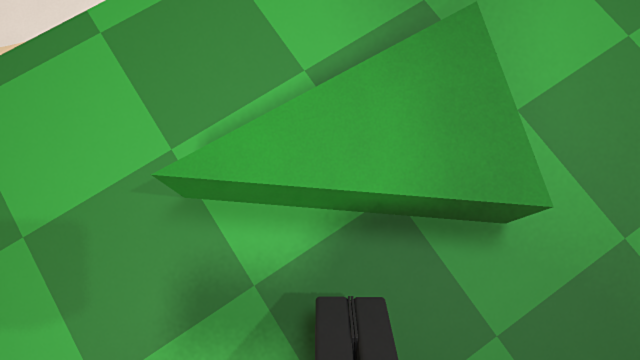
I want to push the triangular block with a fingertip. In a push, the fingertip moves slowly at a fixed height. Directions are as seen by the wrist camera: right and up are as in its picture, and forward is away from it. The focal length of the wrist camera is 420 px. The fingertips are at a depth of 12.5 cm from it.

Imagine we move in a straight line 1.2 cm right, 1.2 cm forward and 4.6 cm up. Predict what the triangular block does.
It slides along with almost no turn.

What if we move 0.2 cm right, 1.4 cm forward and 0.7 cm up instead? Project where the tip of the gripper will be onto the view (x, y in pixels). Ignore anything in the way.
[351, 280]
